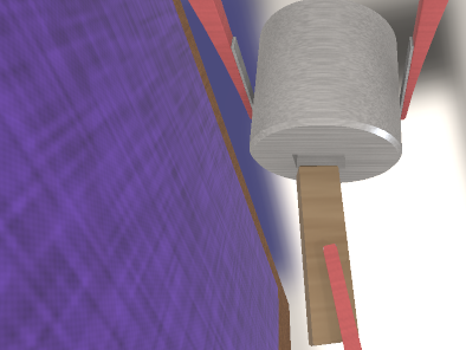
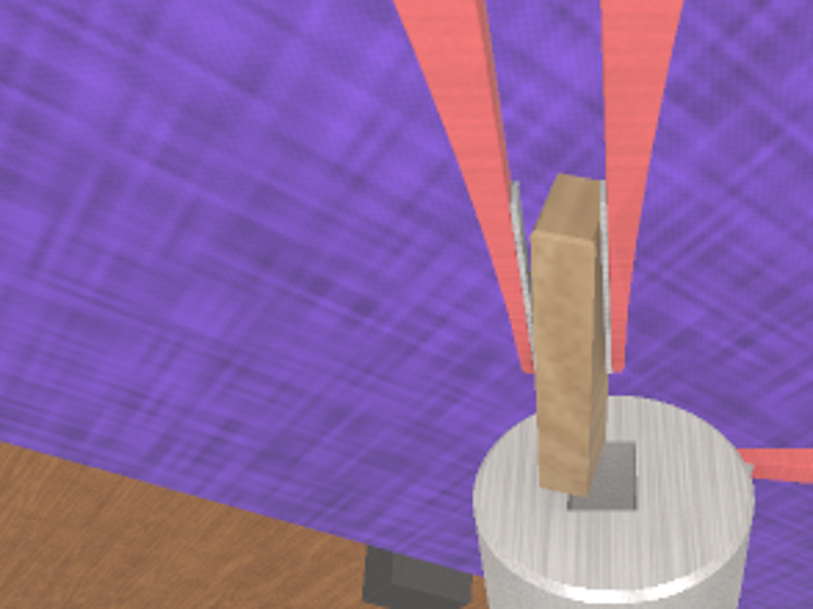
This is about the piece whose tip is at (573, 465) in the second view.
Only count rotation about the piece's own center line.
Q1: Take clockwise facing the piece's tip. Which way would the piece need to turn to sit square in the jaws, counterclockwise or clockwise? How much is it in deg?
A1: clockwise, 13 degrees
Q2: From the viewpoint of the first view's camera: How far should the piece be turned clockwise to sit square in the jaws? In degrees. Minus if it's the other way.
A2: -13
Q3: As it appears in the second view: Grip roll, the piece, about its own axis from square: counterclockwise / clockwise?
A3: clockwise
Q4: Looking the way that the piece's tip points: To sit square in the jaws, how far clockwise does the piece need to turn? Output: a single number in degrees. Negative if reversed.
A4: -13
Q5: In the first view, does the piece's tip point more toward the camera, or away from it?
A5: away
